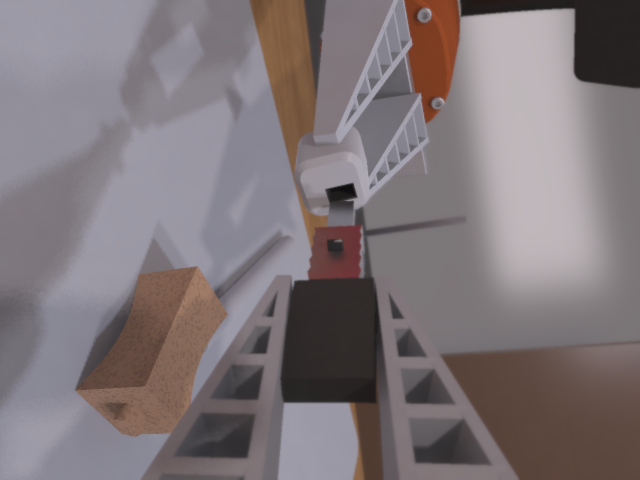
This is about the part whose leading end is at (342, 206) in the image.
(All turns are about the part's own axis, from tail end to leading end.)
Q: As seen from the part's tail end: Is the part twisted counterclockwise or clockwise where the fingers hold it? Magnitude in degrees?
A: counterclockwise, 7°

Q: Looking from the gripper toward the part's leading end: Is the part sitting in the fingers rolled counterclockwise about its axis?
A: yes

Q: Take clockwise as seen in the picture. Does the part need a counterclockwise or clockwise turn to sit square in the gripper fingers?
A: clockwise
